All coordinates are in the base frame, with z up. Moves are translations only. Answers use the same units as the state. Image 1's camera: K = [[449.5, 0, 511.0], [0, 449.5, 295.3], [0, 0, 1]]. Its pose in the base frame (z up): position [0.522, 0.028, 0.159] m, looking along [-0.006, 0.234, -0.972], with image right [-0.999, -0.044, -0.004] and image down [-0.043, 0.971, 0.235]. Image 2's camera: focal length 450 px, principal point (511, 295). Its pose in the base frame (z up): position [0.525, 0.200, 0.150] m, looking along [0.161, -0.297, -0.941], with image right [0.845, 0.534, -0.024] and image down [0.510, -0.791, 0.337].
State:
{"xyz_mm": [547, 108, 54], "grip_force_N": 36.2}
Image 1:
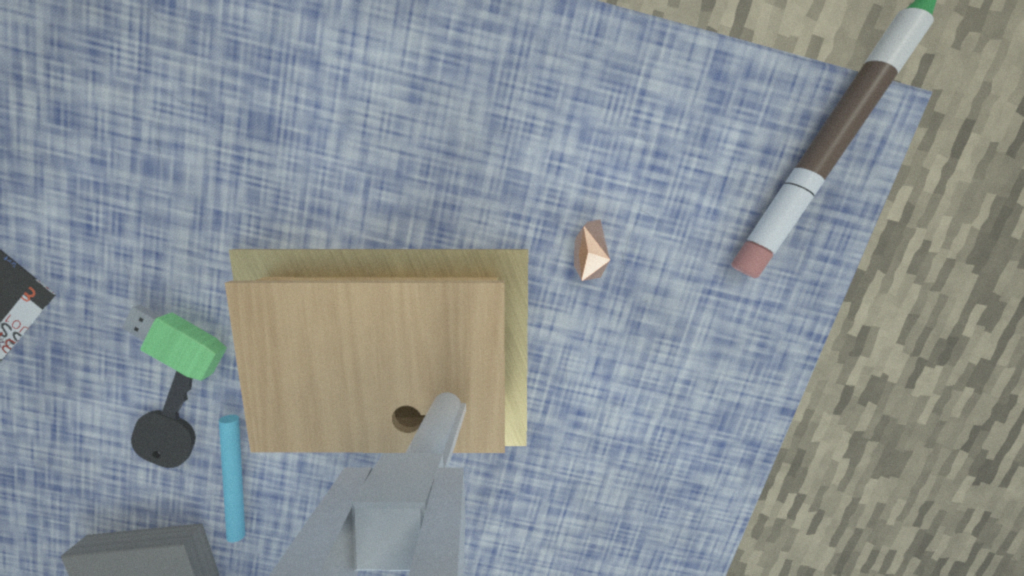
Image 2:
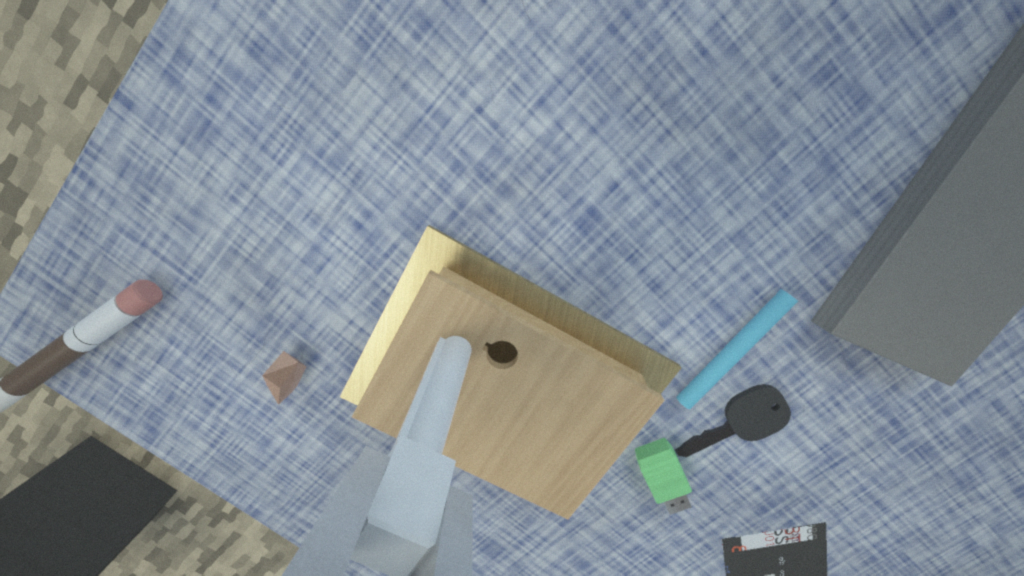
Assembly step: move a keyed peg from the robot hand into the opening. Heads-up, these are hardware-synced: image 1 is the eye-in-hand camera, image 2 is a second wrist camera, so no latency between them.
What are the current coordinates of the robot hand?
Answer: [547, 108, 54]

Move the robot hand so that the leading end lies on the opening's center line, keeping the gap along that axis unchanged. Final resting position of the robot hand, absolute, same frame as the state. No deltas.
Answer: [564, 115, 54]
